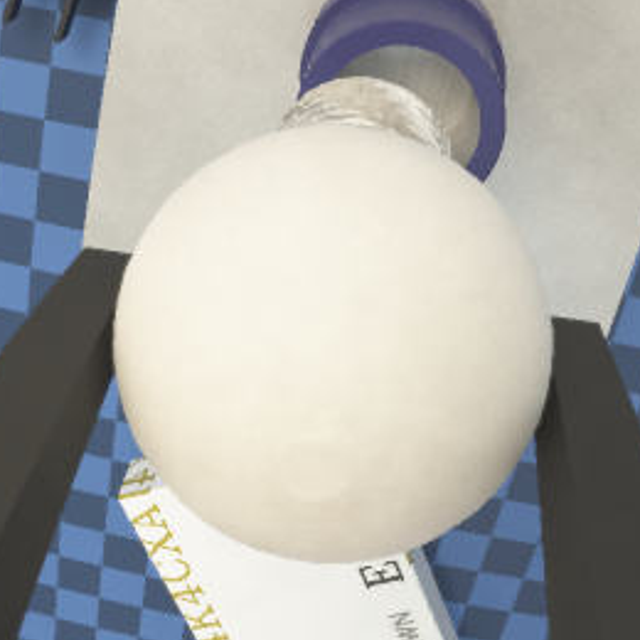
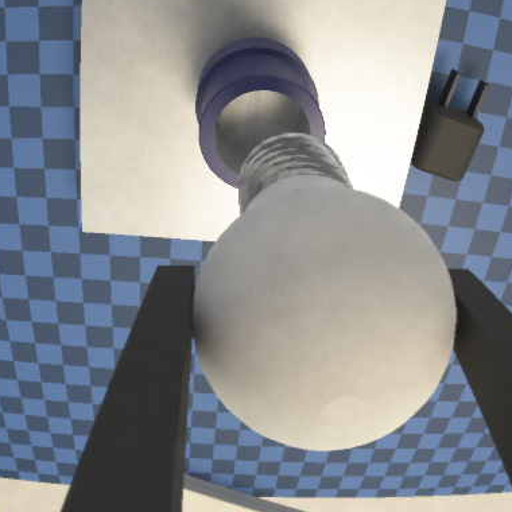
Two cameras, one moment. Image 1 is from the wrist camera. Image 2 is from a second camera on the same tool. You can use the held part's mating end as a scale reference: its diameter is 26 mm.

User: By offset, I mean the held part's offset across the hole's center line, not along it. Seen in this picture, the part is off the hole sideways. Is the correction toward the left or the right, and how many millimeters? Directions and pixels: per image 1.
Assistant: Toward the right, 5.4 mm
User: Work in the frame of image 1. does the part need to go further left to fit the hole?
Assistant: no
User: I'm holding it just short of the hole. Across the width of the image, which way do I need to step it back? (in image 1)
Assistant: To the right.
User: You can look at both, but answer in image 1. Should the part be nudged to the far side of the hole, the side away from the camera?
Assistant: Yes
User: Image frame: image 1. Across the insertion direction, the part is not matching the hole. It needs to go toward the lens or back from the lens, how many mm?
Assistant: Back from the lens, 2.0 mm.
